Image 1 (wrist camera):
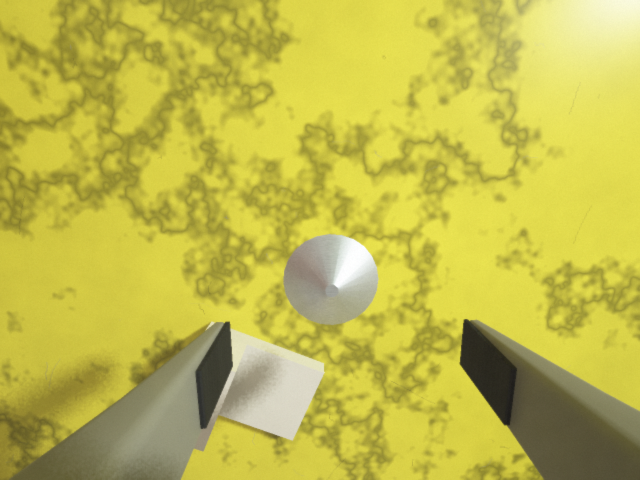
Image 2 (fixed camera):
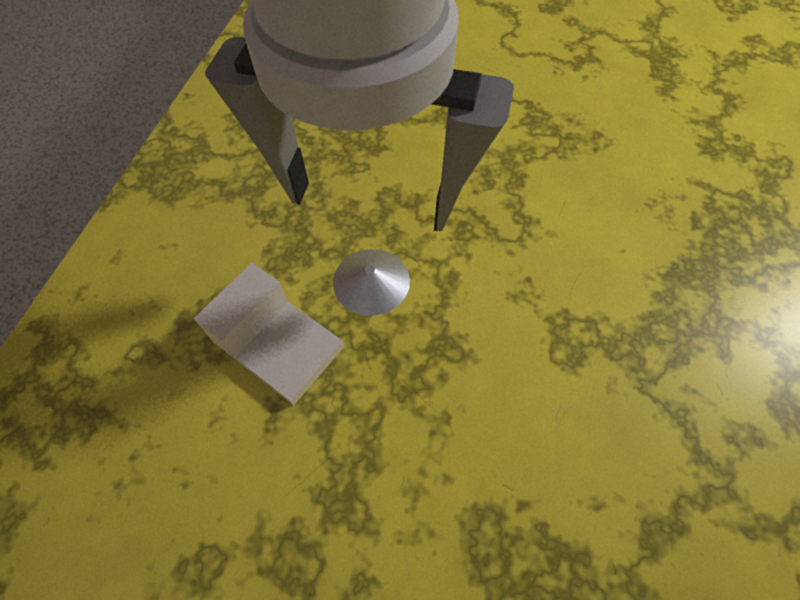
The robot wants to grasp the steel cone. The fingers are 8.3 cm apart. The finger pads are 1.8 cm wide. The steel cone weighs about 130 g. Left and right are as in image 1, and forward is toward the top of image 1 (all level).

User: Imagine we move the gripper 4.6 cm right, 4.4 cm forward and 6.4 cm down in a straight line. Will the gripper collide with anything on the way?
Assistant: No
